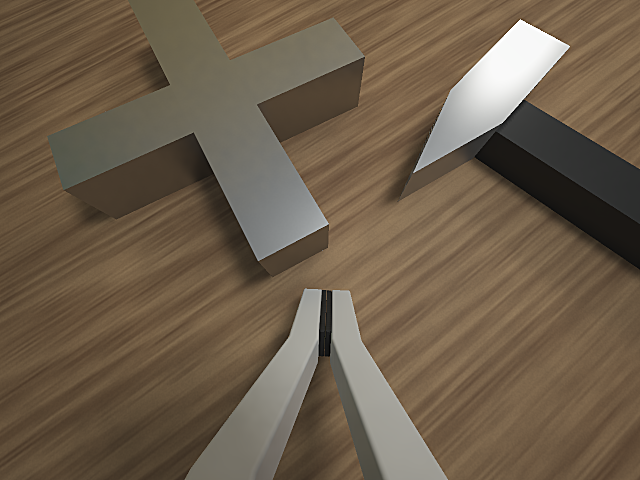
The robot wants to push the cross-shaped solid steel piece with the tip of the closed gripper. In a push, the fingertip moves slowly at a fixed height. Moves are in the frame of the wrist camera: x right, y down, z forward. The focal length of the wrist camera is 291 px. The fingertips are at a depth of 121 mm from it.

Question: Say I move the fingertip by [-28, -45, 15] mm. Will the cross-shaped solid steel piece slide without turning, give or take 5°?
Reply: Yes

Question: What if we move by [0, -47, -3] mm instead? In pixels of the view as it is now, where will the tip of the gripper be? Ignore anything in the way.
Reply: [326, 186]

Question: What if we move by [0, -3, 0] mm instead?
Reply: [326, 294]

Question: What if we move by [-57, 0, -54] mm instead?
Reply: [80, 351]

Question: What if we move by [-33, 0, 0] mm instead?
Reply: [246, 301]
